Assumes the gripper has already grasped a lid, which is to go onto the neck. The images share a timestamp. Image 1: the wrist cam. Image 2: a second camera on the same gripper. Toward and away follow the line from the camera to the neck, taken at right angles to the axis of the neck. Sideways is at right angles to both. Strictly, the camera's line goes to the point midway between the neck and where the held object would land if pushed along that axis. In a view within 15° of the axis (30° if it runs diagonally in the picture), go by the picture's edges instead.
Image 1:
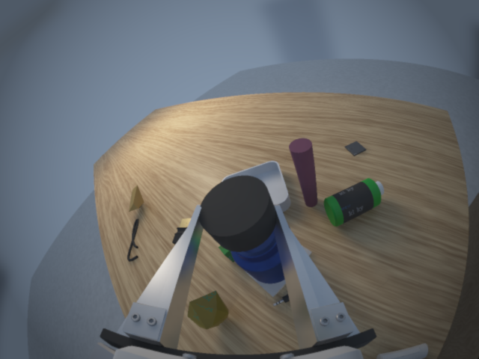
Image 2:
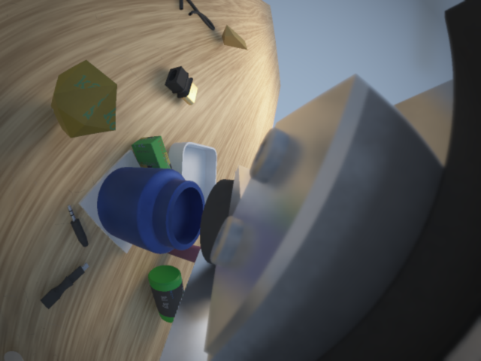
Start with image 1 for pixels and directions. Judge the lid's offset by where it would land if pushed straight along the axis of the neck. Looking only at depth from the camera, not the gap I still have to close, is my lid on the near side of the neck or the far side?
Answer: It's on the near side.
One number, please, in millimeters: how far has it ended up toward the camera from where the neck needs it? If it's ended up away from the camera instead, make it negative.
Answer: +2.6 mm
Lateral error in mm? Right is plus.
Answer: -1.8 mm
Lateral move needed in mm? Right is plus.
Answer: 1.8 mm
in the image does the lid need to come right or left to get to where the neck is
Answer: right
